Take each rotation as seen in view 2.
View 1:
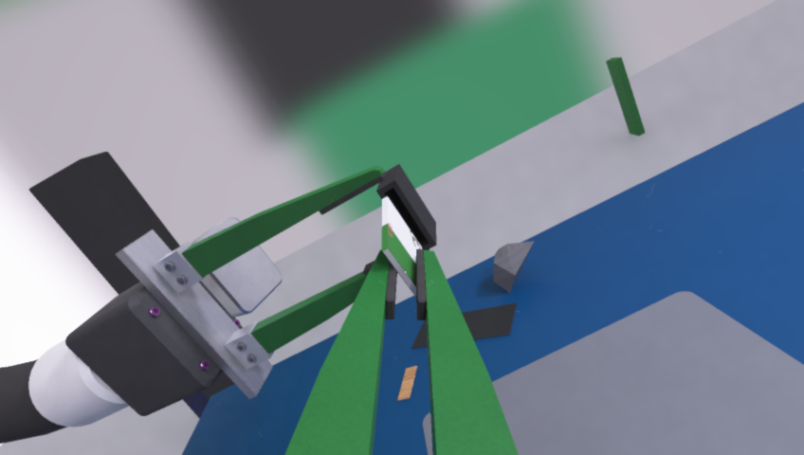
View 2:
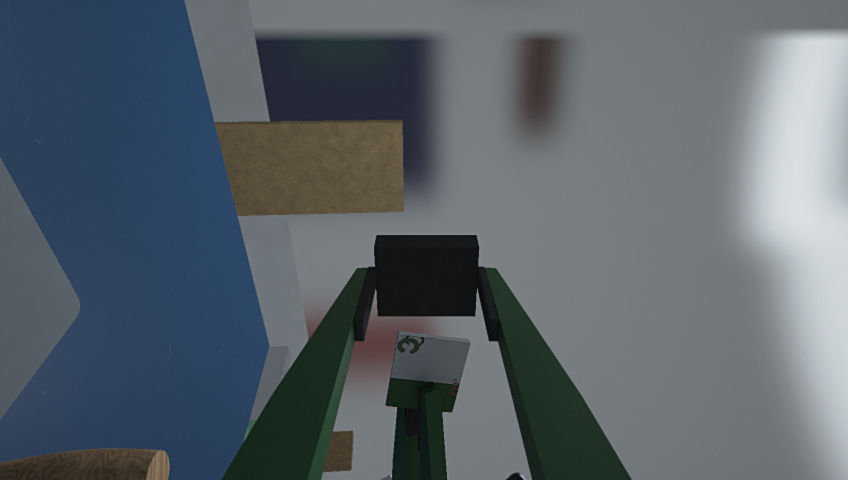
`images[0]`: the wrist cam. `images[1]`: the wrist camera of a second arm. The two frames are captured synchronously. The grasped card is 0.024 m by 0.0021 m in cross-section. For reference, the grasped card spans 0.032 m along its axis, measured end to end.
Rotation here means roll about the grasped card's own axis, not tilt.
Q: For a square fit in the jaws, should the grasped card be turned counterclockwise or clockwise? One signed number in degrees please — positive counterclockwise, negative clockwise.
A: 31
